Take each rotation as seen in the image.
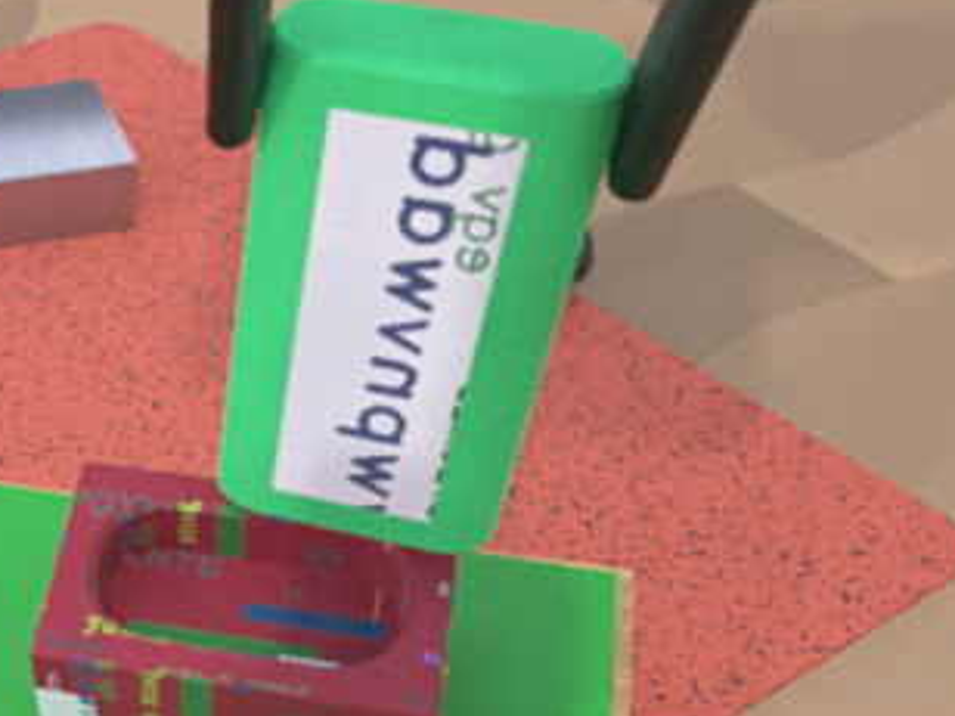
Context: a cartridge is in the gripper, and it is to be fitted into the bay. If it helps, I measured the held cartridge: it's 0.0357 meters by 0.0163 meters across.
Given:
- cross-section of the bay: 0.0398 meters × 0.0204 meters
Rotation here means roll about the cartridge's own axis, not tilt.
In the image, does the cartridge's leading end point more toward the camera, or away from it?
away
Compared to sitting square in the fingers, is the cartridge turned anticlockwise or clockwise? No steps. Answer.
clockwise
